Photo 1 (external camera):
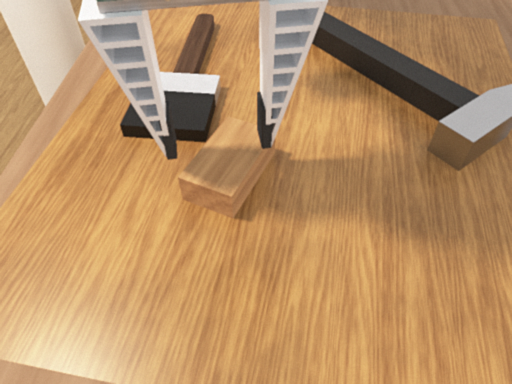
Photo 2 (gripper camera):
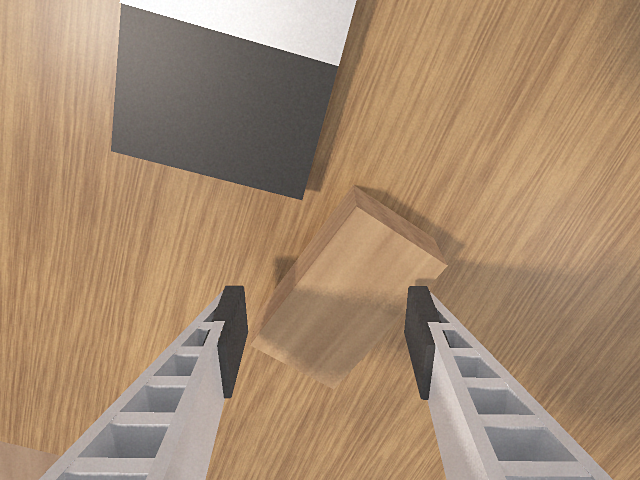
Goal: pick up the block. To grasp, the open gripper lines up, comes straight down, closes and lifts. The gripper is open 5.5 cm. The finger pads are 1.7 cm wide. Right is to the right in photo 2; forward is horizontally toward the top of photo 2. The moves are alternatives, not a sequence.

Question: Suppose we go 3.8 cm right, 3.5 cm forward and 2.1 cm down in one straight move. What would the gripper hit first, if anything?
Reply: The block

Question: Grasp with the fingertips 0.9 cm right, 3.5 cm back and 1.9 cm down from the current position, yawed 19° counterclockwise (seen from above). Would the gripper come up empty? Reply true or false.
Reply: true

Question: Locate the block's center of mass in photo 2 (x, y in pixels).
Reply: [343, 291]

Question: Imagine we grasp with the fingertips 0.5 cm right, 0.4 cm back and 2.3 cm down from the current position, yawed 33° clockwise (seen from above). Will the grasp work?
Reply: Yes.

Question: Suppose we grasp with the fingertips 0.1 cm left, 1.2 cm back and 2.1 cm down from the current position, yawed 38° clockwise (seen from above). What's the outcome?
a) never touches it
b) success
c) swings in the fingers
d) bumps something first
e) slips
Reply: b

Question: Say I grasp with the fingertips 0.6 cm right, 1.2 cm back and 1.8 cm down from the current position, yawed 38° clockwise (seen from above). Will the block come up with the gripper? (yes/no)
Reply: yes

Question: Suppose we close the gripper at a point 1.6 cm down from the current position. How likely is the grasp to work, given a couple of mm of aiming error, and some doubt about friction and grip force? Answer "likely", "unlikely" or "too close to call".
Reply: unlikely

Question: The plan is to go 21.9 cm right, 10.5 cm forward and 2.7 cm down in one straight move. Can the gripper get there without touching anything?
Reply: No.

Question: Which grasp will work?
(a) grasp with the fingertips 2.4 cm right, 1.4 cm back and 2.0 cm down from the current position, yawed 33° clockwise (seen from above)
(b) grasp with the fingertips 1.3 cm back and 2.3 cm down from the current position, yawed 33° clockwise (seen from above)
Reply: (b)

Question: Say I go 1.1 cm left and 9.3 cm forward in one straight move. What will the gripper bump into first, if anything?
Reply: Nothing

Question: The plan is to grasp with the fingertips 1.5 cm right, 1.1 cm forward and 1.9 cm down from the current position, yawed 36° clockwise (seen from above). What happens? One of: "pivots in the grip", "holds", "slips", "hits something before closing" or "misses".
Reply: hits something before closing

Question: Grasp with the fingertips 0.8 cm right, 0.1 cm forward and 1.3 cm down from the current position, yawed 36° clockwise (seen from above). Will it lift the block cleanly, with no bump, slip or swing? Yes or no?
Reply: Yes
